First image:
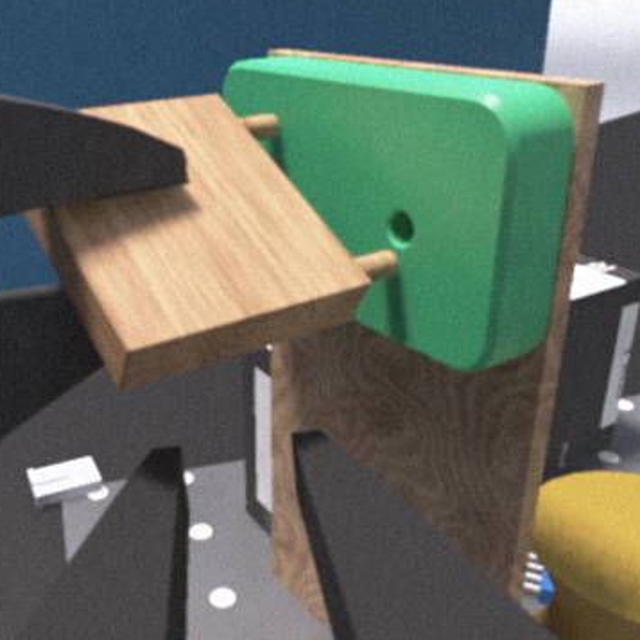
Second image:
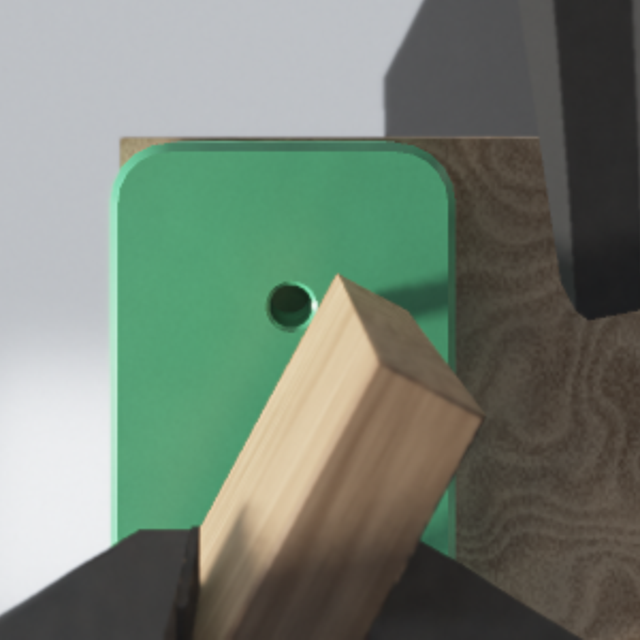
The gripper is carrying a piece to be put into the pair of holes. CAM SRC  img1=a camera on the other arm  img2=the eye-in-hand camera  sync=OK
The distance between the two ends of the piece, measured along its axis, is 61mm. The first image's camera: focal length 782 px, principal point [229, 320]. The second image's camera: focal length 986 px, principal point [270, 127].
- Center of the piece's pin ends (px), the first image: [328, 190]
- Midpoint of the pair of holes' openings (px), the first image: [325, 203]
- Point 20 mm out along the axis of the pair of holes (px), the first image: [248, 220]
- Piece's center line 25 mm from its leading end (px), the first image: [229, 210]
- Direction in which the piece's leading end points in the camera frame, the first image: [0.84, -0.24, 0.48]
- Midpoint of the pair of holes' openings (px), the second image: [291, 460]
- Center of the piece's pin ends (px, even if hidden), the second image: [269, 453]
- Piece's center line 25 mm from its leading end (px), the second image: [269, 521]
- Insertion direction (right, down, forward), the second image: [0.00, 0.00, 1.00]
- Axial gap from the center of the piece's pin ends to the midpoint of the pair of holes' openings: 0 mm
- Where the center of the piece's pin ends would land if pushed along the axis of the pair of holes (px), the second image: [269, 452]
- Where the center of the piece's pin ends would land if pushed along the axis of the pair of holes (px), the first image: [329, 190]
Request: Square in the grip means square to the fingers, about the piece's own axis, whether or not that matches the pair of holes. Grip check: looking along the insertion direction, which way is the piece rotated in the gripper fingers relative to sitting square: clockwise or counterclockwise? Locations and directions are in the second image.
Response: Clockwise
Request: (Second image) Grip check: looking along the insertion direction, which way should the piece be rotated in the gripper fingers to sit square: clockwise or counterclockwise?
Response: Counterclockwise
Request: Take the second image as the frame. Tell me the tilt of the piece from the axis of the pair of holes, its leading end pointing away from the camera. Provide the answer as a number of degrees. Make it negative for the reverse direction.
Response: 0
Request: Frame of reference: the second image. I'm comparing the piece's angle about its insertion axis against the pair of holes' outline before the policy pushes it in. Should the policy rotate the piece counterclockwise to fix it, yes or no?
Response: Yes.
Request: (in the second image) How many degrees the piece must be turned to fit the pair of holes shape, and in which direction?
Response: 28° counterclockwise
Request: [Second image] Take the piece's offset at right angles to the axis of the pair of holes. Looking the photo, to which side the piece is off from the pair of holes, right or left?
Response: Left
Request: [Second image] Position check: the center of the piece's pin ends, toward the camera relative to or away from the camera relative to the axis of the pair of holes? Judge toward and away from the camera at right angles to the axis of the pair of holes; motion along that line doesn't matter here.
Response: Toward
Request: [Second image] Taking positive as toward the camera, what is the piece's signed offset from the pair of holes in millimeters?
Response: +1 mm
